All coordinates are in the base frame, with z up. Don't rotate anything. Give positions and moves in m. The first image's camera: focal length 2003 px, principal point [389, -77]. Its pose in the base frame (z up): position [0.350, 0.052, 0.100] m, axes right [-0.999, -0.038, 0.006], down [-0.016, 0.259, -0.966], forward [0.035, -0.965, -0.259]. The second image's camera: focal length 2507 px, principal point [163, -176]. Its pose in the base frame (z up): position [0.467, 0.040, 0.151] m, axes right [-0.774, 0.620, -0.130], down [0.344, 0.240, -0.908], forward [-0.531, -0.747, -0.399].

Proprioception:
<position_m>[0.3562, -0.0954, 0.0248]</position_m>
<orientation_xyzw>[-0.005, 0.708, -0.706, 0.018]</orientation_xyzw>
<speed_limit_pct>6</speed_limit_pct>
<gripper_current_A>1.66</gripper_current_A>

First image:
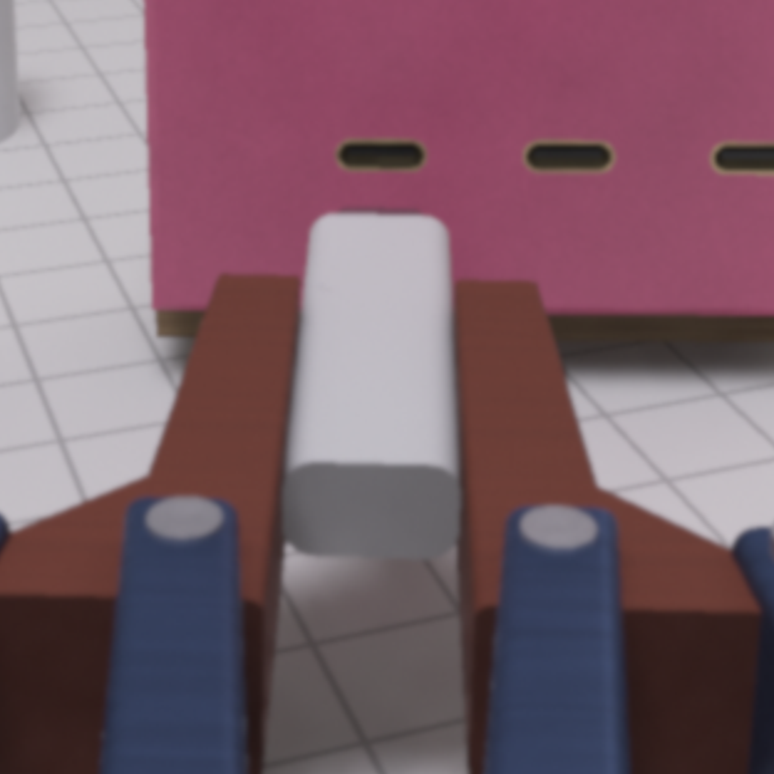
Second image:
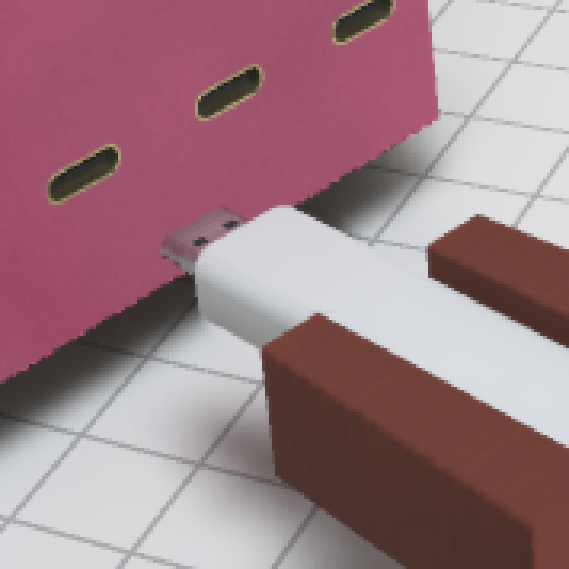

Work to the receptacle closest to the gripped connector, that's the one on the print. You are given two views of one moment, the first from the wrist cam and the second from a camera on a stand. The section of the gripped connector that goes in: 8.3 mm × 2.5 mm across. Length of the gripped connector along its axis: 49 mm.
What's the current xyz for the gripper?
[0.3562, -0.0954, 0.0248]
